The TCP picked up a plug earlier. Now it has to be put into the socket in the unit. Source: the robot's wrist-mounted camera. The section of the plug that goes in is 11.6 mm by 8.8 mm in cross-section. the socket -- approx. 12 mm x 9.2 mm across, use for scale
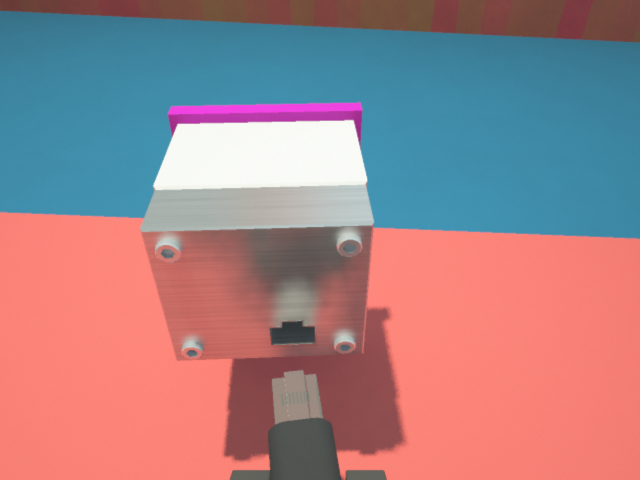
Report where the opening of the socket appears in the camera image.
[292, 335]
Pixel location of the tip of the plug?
[294, 383]
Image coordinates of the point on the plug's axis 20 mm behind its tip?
[302, 454]
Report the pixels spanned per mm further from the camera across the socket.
2.5
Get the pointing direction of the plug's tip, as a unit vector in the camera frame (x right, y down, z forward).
[-0.14, -0.62, 0.78]
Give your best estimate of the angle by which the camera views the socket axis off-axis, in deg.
49 degrees
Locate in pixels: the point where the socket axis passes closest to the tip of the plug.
[292, 362]
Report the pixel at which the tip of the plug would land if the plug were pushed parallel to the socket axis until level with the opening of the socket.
[294, 356]
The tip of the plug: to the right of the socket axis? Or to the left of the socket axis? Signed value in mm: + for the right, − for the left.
0.3
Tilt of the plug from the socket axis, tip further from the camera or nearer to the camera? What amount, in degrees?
0 degrees
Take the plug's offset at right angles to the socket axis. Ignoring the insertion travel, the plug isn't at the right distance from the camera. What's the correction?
Bring it closer to the camera.
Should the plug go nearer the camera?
Yes
